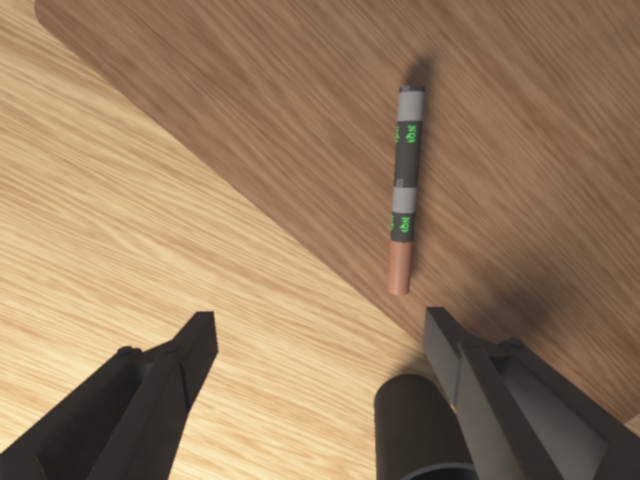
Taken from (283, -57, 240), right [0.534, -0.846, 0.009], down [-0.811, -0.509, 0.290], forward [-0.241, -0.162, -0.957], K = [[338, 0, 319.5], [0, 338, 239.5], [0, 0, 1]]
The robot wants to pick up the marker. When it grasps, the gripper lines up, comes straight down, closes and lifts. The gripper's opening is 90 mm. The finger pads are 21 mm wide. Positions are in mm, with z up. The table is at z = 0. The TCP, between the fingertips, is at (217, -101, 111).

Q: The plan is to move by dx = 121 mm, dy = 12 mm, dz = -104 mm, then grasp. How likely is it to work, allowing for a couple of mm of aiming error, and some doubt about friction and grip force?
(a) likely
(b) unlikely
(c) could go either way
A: a
